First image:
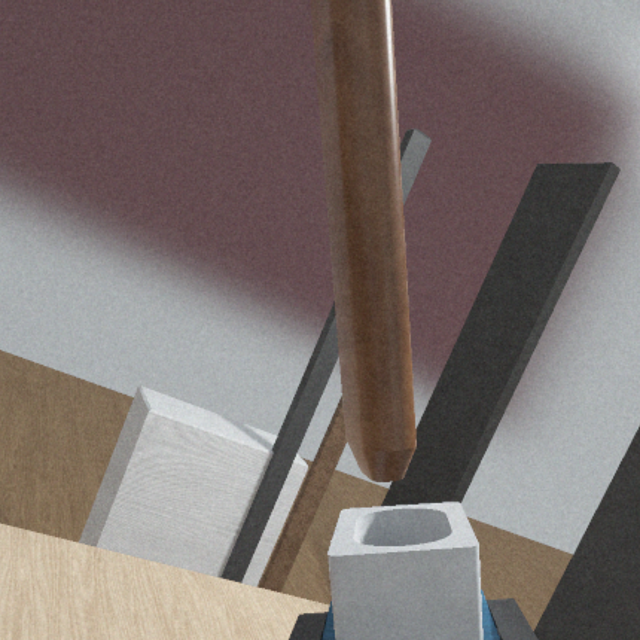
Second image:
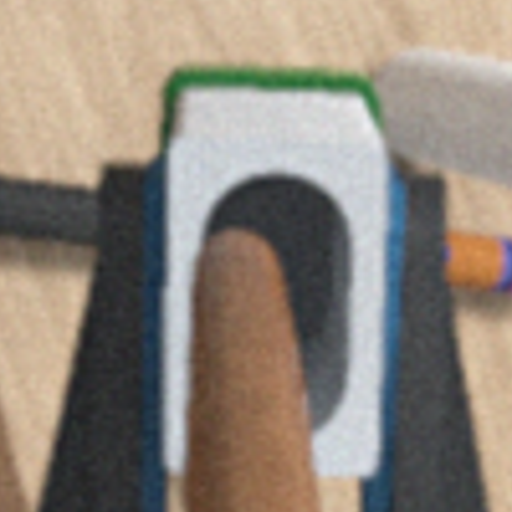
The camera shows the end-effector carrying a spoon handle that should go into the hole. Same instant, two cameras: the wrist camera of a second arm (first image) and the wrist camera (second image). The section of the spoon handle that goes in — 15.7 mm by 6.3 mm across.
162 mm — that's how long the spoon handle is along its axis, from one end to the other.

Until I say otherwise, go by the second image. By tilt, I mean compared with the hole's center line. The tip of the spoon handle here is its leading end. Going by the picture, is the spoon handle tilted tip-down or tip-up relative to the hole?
tip-up
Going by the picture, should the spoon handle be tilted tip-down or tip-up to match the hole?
tip-down
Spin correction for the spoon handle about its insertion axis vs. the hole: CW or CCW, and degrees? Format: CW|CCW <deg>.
CW 13
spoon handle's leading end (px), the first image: [381, 474]
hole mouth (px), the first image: [402, 525]
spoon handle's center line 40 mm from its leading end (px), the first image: [355, 102]
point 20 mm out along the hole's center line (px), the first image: [390, 356]
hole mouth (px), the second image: [275, 310]
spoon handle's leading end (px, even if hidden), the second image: [249, 325]
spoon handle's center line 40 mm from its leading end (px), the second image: [256, 474]
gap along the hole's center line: 6 mm
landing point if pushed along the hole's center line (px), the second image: [248, 310]
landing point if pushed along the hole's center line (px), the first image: [385, 526]
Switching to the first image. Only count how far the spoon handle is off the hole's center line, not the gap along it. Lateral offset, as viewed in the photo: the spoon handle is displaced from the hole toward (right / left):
Left
